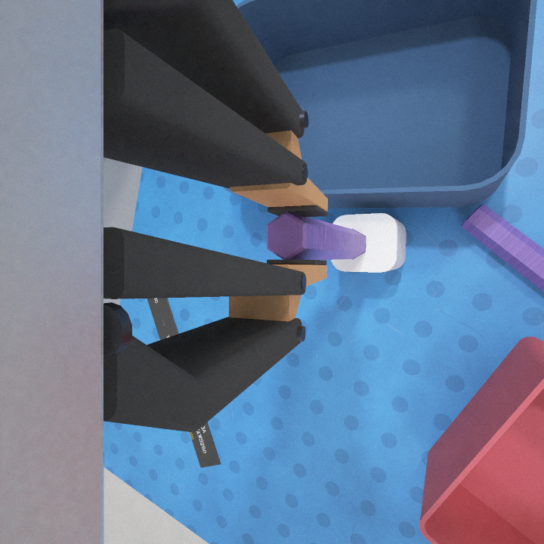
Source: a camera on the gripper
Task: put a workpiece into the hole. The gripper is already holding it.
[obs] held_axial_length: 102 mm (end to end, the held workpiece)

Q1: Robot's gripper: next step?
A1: It's lined up and straight, so push it straight in.
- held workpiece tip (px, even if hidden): (352, 244)
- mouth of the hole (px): (352, 244)
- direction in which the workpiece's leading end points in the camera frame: [0.43, -0.04, 0.90]
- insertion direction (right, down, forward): [0.43, -0.04, 0.90]
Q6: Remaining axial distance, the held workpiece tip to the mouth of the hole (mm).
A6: Unclear from nearly end-on: probably 0 to 21 mm. A look from the side would help.
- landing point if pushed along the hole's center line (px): (353, 244)
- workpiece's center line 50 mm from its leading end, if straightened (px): (328, 241)
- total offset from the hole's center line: 0.3 mm
